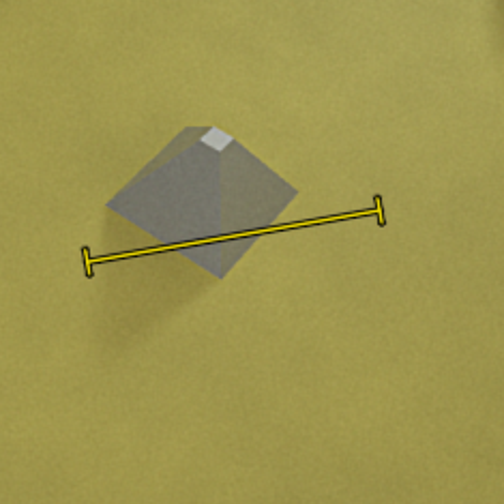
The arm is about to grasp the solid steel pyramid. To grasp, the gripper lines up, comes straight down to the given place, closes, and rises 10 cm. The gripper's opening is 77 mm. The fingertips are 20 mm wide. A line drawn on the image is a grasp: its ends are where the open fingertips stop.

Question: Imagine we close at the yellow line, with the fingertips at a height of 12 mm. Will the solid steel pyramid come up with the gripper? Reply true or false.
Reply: false
